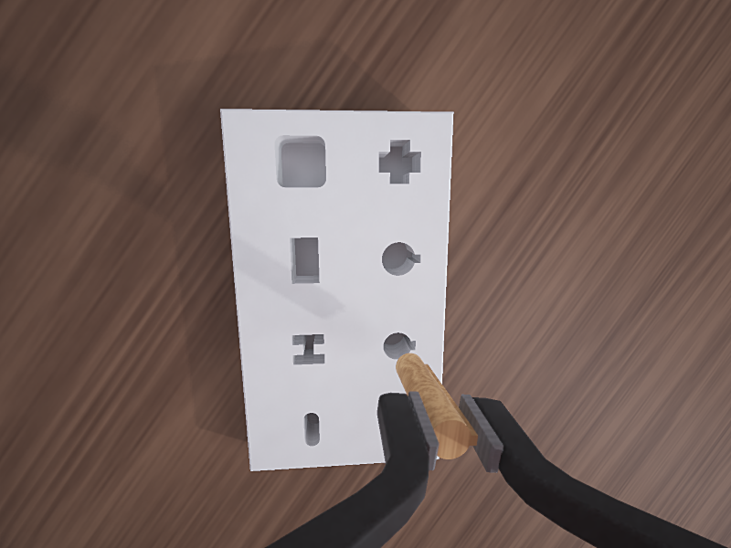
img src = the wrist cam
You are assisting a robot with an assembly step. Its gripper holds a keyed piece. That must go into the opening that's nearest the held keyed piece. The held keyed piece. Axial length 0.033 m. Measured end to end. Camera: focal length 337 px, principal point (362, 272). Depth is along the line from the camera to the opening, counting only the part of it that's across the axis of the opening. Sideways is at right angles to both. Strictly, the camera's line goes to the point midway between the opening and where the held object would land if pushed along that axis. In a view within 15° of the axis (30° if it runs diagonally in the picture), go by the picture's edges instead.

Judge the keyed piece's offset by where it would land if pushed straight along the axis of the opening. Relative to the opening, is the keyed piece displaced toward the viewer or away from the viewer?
Away from the viewer

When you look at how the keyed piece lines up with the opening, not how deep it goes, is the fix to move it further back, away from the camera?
No

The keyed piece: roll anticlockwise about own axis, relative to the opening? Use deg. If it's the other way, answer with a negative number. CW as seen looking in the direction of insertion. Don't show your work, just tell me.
-6

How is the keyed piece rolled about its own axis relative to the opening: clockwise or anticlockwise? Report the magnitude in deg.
clockwise, 6°

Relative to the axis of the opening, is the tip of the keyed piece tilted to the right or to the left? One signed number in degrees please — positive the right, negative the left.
-2

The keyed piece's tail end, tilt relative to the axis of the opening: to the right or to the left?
right

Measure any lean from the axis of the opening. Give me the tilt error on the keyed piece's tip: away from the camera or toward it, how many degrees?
Away from the camera, 3°
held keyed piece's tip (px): (409, 366)
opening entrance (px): (397, 346)
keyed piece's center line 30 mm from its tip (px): (444, 428)
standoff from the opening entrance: 11 mm
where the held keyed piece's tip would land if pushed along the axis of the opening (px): (401, 349)
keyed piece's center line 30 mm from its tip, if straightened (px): (441, 437)
